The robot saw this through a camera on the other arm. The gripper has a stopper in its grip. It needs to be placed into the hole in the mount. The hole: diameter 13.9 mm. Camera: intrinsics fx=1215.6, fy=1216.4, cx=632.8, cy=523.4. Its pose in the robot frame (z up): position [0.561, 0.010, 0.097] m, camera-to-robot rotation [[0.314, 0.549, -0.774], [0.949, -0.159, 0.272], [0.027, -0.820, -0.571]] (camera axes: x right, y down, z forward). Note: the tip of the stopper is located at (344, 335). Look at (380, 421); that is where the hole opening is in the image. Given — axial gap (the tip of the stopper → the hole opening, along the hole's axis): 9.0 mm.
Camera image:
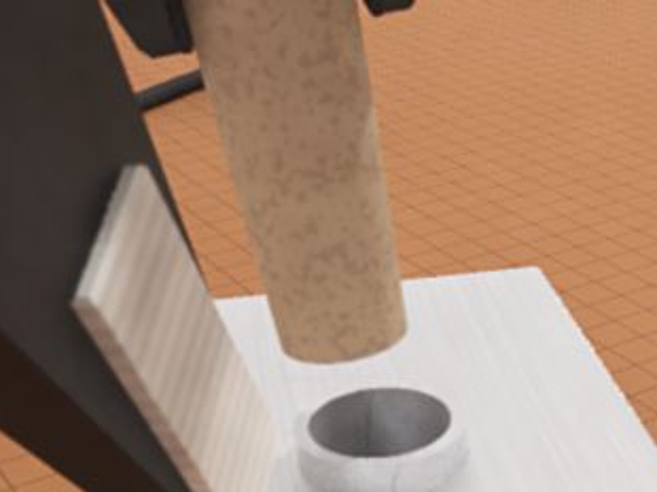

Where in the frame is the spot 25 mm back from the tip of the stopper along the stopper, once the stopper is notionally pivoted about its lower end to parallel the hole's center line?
(311, 58)
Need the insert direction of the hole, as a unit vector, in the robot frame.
[0.00, 0.00, -1.00]
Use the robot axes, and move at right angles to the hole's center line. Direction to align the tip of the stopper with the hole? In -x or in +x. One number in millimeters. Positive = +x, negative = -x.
1.0
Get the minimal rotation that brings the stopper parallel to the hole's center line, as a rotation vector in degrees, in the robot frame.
[-5, 2, 0]
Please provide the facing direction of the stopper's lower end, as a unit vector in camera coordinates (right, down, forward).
[0.07, 0.83, 0.56]
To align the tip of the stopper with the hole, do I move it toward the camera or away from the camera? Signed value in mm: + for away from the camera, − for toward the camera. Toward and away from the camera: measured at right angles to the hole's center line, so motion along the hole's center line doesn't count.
-0.8
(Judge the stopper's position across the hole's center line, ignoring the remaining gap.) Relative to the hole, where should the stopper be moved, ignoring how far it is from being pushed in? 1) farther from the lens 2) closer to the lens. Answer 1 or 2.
2
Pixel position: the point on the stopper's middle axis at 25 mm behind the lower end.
(283, 58)
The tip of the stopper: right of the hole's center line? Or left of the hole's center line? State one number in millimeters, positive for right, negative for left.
-2.4
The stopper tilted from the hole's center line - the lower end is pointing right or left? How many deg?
right, 5°
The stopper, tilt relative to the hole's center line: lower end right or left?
right
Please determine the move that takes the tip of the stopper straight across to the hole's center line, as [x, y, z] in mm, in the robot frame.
[1.0, 2.3, 0.0]
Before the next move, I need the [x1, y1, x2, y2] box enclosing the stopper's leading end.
[280, 309, 408, 364]
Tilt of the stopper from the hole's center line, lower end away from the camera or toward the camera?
toward
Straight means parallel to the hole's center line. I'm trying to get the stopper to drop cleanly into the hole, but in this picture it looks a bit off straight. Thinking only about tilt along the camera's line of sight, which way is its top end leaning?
Away from the camera
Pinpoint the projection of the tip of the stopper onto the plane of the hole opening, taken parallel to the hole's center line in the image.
(354, 419)
